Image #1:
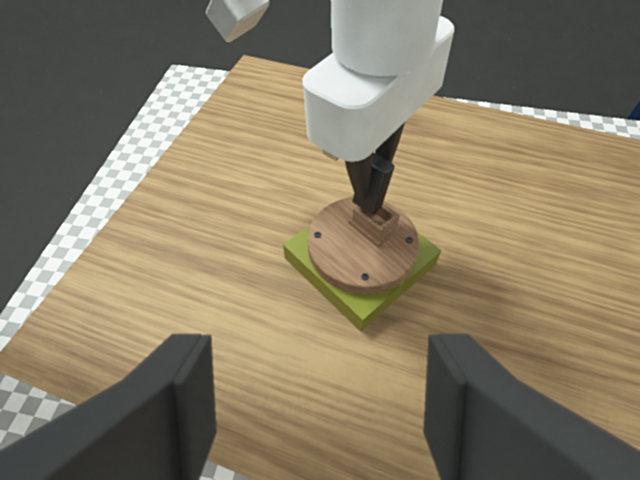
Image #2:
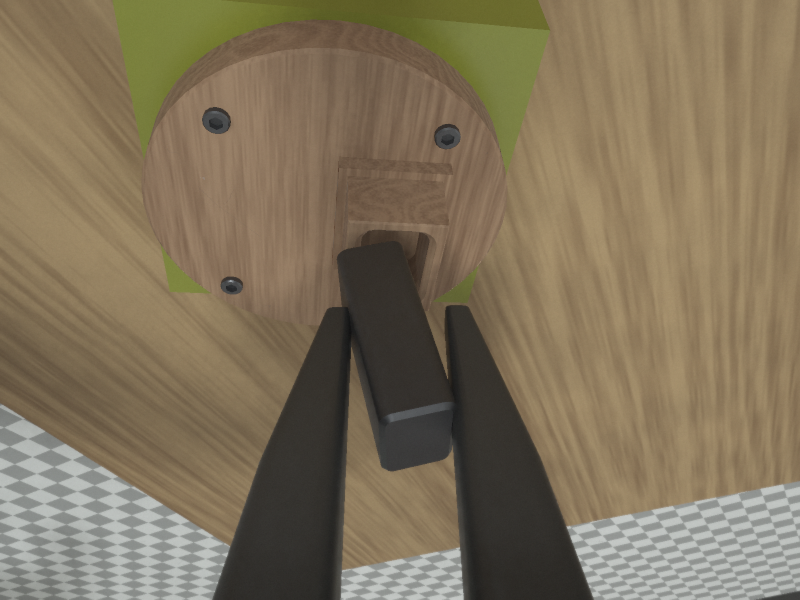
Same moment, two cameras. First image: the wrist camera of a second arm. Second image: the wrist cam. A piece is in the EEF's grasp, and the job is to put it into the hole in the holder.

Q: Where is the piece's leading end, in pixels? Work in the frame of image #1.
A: (366, 204)
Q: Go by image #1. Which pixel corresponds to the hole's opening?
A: (376, 211)
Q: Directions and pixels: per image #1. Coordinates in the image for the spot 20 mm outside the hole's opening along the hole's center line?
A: (379, 193)
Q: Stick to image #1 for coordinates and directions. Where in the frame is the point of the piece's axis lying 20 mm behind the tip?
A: (372, 184)
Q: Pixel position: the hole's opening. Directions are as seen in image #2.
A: (391, 270)
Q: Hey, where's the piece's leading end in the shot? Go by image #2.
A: (370, 275)
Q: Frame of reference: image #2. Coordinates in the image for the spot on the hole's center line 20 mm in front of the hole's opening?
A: (396, 341)
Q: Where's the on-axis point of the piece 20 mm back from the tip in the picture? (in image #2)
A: (392, 351)
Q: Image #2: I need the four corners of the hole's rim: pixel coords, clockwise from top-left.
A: (362, 233), (432, 237), (417, 302), (355, 300)
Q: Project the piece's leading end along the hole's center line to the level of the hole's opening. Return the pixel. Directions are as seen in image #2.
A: (369, 251)
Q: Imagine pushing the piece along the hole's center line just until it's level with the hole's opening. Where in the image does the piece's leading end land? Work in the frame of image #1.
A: (365, 211)
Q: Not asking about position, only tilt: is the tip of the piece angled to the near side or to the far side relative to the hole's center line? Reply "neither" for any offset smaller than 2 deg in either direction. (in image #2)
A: neither
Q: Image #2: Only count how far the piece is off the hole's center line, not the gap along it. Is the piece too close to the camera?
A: Yes.
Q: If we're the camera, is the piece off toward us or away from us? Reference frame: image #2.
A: toward us
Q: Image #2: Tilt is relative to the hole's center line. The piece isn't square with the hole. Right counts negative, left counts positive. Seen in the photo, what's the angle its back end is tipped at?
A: -10°
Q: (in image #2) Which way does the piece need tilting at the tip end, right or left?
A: Right
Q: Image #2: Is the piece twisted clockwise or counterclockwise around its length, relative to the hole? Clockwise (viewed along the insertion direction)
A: counterclockwise
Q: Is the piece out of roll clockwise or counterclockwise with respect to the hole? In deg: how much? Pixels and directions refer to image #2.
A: 7 deg counterclockwise
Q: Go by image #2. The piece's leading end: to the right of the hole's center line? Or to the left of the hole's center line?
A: left
